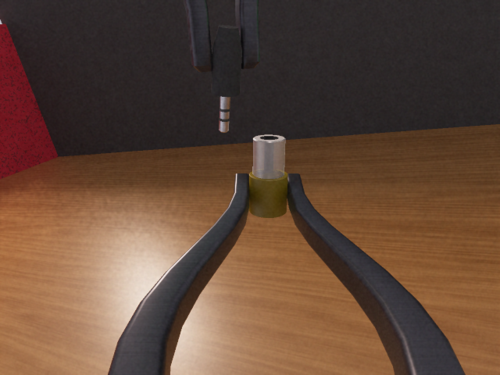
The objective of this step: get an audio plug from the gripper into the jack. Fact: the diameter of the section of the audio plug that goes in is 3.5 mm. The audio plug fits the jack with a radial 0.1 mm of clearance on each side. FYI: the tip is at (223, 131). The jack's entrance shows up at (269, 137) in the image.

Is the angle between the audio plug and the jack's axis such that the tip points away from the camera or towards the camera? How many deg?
away, 11°
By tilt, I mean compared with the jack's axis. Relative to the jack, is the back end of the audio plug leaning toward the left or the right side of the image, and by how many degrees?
Toward the right side, 4 degrees
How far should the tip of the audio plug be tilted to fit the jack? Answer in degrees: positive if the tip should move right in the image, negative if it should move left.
+4°
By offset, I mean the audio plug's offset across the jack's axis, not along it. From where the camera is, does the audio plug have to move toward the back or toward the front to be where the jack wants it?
back
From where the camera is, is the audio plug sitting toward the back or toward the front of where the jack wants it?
front
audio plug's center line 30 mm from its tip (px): (227, 42)
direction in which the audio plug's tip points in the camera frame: [-0.08, 0.86, 0.51]
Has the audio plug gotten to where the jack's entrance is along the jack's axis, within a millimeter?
no
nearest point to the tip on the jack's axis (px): (269, 124)
